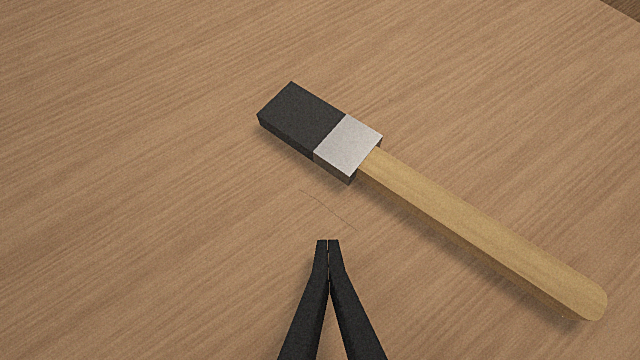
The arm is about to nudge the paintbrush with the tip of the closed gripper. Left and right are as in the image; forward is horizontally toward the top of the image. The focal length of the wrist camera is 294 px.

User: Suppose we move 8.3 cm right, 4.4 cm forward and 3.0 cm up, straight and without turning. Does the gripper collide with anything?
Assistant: No.

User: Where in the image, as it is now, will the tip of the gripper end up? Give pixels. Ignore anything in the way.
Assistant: [502, 144]

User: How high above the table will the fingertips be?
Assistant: 3.7 cm

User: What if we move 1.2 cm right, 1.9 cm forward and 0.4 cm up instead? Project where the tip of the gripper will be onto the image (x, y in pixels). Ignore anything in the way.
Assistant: [351, 212]
